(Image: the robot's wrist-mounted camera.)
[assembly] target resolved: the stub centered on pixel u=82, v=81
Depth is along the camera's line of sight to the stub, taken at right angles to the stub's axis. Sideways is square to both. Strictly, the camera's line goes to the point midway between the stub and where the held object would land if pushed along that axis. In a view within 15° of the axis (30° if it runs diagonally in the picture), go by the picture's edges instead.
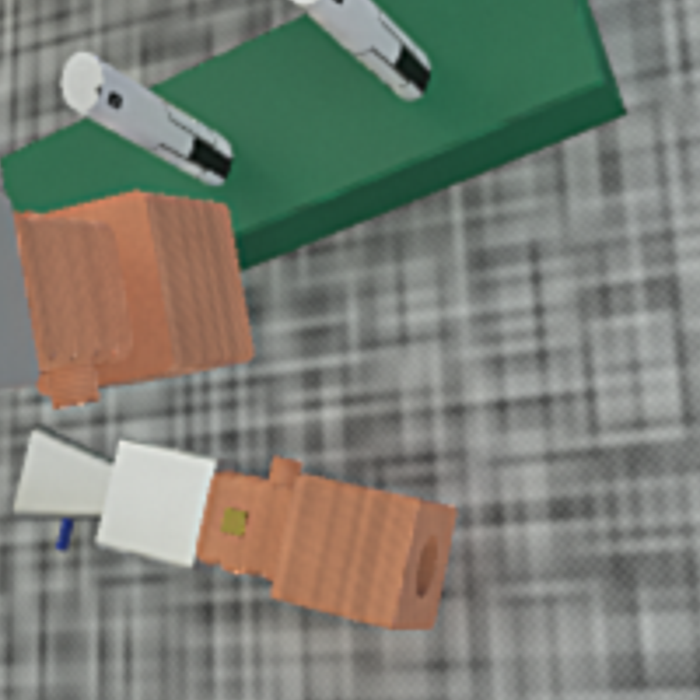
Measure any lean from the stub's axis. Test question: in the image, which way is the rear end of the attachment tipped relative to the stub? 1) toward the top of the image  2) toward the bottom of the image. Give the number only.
2

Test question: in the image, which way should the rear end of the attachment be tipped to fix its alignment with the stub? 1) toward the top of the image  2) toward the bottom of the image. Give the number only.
1

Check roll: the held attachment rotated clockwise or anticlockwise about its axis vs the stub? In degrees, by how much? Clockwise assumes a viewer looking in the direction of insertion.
Clockwise, 9 deg

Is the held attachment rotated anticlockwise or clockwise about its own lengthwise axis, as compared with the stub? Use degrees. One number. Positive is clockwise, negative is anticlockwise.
+9

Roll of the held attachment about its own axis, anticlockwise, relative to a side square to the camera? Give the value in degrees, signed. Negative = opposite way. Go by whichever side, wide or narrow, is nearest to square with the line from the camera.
+11

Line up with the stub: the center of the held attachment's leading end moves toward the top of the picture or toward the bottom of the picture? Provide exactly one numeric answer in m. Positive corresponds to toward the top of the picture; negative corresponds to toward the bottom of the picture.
+0.019

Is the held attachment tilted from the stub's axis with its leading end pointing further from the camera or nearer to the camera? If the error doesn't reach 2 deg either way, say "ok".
Further

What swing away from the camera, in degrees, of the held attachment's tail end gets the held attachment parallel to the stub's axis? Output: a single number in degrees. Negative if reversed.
+10

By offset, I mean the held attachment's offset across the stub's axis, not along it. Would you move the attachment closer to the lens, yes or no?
No

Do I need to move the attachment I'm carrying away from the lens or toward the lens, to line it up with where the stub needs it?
I need to move it away from the lens.

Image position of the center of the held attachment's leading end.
(179, 294)

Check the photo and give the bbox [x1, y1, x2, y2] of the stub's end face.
[61, 52, 102, 110]

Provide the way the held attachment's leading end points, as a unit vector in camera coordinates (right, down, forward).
[0.35, 0.00, 0.94]

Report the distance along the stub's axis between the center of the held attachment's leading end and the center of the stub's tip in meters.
0.013 m

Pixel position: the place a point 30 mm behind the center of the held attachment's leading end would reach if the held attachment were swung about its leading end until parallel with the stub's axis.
(26, 232)

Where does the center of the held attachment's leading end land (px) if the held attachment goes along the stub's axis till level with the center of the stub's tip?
(233, 316)
